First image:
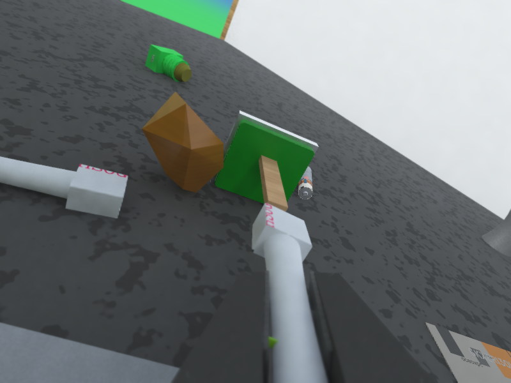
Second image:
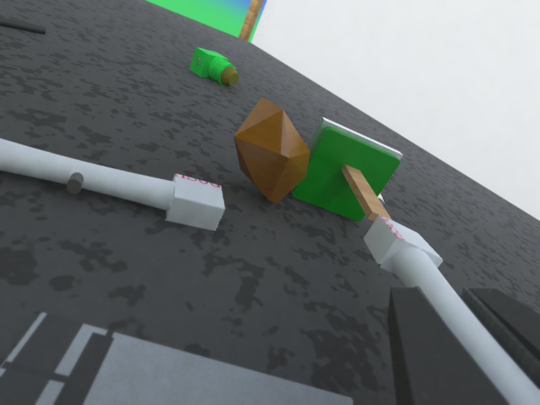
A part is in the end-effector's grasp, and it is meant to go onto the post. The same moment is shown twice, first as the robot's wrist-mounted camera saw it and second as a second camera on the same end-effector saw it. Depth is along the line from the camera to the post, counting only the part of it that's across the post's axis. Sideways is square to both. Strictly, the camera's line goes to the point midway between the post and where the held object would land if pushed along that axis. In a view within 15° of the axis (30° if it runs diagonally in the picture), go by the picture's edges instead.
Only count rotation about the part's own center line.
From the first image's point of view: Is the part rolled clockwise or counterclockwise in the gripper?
Clockwise
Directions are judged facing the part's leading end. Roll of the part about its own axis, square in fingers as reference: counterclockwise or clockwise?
Counterclockwise
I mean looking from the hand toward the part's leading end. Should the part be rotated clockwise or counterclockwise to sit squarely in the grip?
Counterclockwise
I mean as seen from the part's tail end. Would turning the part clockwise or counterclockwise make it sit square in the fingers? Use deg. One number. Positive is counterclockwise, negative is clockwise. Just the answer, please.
28
